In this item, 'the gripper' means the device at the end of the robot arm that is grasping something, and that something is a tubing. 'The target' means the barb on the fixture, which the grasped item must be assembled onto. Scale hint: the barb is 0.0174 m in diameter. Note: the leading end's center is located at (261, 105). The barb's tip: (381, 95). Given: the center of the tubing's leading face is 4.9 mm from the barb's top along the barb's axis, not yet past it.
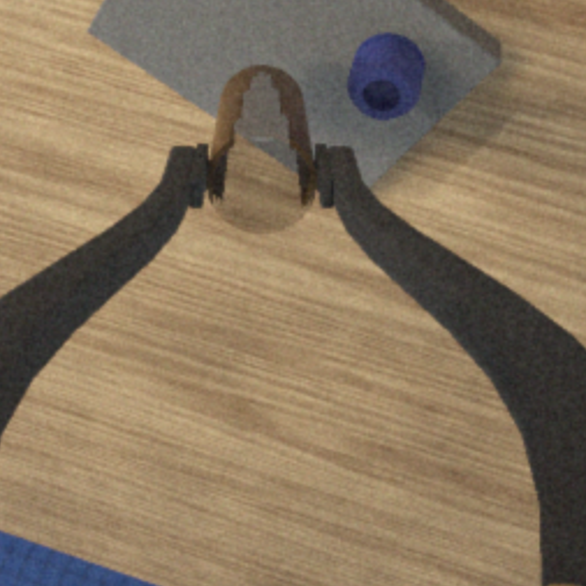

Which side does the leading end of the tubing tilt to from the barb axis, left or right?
left
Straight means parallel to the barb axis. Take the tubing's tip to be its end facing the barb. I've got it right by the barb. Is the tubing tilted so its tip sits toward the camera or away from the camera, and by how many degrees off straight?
Tip away from the camera, 19°
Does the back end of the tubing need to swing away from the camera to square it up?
Yes
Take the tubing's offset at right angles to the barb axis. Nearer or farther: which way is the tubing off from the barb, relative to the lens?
Farther
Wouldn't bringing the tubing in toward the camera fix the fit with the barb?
Yes
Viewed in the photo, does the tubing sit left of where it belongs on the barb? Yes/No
Yes
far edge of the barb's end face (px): (371, 118)
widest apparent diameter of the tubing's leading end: 84 px
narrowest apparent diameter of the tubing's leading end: 80 px
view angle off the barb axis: 32°
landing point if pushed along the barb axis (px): (266, 95)
